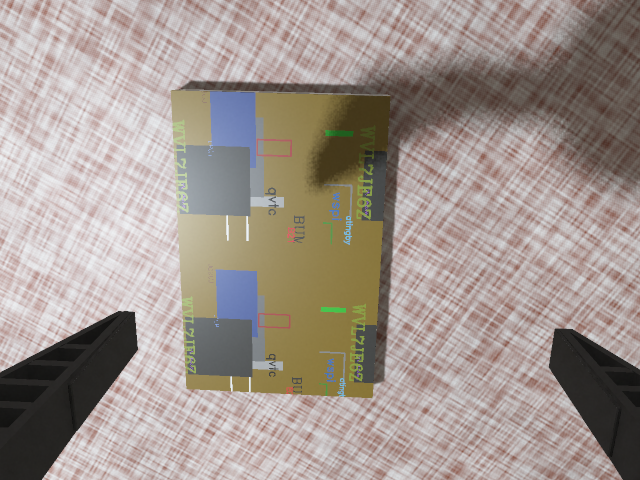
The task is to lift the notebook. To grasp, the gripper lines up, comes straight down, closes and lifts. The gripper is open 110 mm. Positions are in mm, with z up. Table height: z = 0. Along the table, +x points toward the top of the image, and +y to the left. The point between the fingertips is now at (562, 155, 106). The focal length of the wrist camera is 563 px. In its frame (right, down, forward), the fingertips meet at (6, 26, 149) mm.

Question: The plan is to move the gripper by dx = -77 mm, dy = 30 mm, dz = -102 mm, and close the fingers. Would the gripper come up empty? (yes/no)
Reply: no

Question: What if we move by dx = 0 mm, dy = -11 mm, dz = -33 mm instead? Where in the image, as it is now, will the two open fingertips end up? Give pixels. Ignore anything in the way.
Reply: (206, 286) and (550, 299)

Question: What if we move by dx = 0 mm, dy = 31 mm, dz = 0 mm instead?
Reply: (25, 328) and (432, 345)

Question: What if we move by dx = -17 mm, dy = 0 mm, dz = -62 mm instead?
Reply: (199, 298) and (489, 310)

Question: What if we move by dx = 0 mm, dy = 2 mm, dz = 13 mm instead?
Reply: (109, 354) and (561, 374)

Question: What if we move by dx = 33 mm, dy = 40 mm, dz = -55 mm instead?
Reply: (70, 171) and (387, 180)
